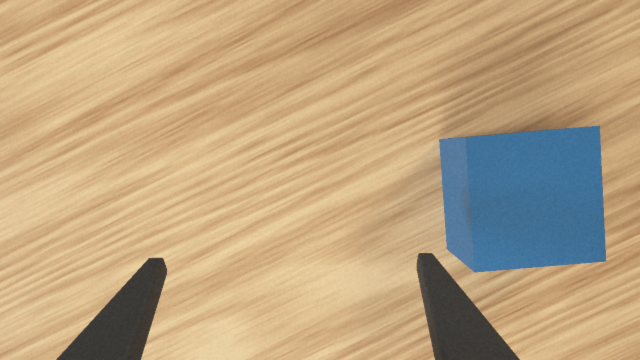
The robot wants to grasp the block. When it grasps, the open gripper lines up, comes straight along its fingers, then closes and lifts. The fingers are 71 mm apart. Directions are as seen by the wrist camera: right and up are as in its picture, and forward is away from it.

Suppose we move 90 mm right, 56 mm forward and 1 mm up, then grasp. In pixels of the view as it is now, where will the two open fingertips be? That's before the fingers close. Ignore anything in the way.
(435, 238) and (615, 234)

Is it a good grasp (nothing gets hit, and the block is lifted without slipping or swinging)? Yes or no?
Yes

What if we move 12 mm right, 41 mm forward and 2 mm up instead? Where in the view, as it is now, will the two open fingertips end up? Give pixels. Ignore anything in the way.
(233, 238) and (428, 235)

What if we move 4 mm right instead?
(179, 264) and (431, 260)

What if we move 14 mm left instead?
(115, 264) and (366, 260)

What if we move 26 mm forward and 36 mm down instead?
(190, 358) and (402, 355)

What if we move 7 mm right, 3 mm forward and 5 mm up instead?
(193, 245) and (439, 241)

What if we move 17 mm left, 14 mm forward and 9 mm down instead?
(124, 286) and (352, 282)
